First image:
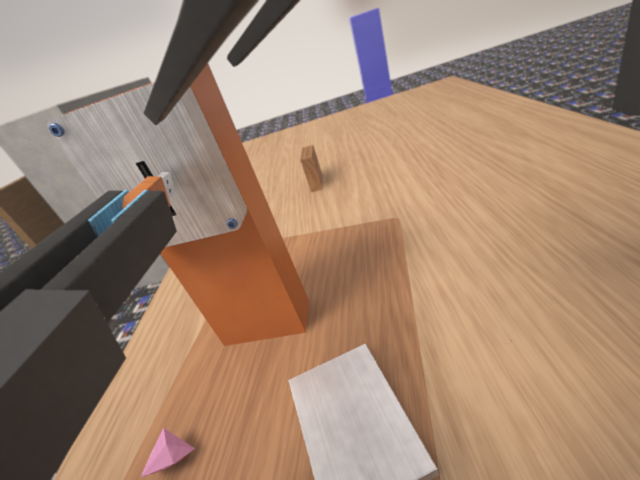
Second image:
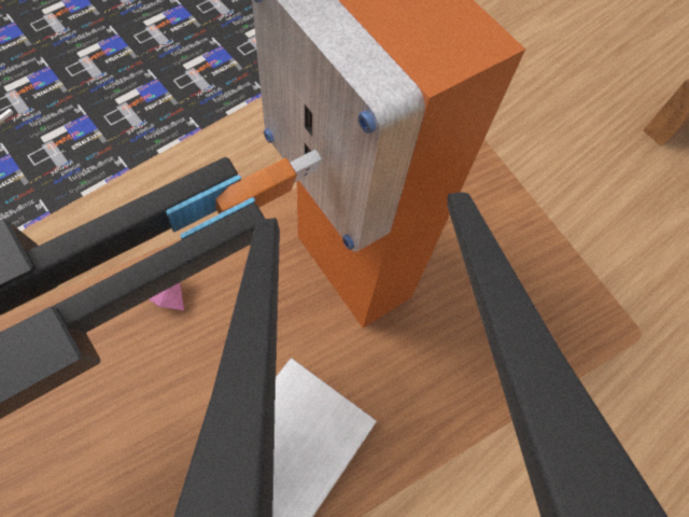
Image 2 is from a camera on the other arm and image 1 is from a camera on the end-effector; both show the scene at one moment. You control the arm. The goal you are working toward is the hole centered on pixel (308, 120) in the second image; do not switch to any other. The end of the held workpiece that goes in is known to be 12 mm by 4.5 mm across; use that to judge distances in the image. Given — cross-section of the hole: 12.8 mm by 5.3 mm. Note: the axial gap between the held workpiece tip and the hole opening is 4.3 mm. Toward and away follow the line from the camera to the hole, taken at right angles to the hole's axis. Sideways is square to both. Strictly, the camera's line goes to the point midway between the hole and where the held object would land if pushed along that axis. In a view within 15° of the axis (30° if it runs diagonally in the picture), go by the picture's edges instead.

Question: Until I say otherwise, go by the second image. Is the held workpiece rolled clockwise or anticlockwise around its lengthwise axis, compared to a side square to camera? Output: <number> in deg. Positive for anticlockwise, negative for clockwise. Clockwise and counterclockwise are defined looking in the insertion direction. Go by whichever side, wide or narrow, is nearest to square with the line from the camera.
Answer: 15.7
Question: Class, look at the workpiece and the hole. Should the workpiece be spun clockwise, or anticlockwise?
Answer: anticlockwise
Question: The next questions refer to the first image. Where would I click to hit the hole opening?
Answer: (146, 172)
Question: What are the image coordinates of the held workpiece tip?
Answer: (169, 182)
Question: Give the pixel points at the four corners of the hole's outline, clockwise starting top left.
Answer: (135, 163), (143, 161), (156, 181), (148, 183)
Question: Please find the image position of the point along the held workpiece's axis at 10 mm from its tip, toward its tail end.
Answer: (161, 189)
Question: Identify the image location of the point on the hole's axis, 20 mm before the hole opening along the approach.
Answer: (127, 187)
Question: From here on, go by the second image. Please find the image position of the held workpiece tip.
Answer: (316, 160)
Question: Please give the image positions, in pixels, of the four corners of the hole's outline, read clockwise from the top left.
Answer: (304, 104), (312, 113), (311, 136), (304, 126)
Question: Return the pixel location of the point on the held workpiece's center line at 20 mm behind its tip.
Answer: (270, 183)
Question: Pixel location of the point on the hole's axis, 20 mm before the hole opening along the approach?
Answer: (262, 142)
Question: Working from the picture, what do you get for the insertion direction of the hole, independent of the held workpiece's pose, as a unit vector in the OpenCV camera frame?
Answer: [0.83, -0.48, 0.29]
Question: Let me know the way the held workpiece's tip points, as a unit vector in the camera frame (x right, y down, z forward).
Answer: [0.83, -0.48, 0.29]
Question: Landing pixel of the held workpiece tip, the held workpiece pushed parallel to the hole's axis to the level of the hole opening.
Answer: (325, 155)
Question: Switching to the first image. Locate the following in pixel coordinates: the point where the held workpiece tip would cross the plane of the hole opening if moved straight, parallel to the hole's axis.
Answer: (172, 178)
